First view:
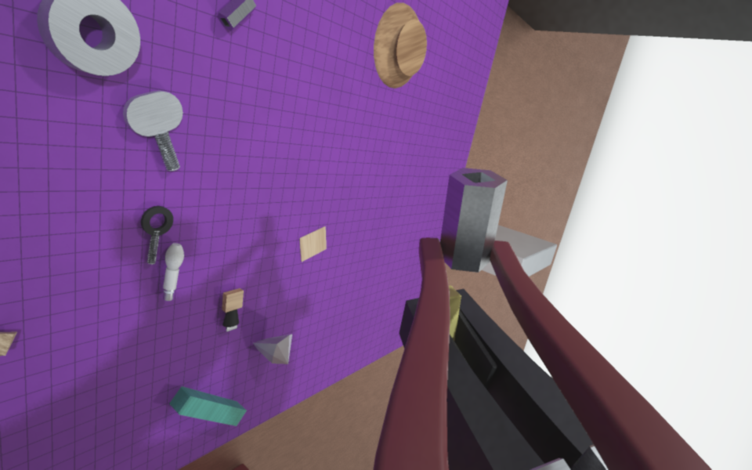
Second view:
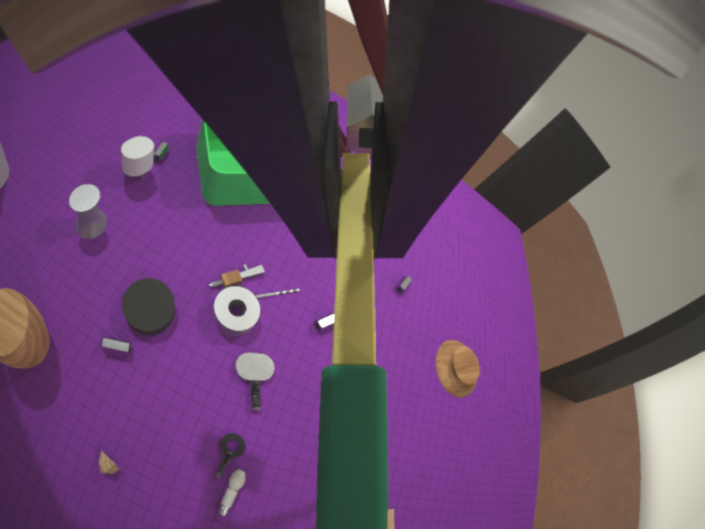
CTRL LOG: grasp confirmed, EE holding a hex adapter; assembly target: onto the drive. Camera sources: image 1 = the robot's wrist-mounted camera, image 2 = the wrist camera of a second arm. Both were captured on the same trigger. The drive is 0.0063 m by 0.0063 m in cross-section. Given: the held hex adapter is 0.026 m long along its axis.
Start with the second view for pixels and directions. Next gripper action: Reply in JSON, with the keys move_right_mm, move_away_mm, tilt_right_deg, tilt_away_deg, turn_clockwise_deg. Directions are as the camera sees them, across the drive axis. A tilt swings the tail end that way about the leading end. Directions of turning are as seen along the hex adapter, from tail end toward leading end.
{"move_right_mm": -4.1, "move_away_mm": 0.0, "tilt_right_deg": 0, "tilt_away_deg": 2, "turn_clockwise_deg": 1}
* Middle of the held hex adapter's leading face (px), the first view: (463, 259)
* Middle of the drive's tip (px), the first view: (447, 291)
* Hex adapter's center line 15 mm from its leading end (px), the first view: (471, 214)
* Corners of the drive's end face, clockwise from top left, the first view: (435, 288), (450, 285), (459, 294), (444, 297)
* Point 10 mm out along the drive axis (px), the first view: (451, 263)
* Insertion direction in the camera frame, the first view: [-0.03, 0.89, 0.45]
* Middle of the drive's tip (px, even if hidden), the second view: (355, 162)
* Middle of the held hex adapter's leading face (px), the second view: (371, 138)
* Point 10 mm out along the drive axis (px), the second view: (356, 140)
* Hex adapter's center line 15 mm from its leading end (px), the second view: (369, 111)
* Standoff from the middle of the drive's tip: 11 mm
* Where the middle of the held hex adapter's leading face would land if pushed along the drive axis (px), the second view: (372, 161)
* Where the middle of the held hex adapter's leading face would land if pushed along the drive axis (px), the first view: (459, 289)
